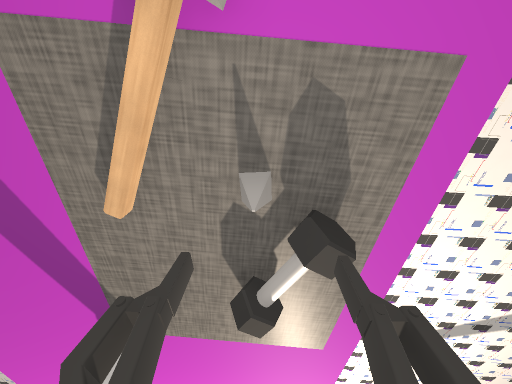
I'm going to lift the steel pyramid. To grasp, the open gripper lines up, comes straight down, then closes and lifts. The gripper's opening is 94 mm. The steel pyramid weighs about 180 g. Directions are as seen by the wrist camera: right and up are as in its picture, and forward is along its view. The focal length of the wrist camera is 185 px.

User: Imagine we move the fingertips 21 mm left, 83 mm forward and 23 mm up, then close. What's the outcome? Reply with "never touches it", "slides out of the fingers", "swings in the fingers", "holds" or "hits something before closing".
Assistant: never touches it

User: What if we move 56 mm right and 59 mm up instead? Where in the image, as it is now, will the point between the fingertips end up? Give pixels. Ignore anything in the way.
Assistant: (348, 172)

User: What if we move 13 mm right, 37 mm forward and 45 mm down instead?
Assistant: (276, 299)

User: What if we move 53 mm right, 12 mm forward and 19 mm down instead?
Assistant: (335, 282)

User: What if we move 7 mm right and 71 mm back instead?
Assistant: (296, 362)

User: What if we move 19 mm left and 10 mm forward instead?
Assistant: (235, 257)

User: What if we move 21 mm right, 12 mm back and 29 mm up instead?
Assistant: (299, 220)

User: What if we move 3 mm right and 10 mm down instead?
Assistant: (267, 277)
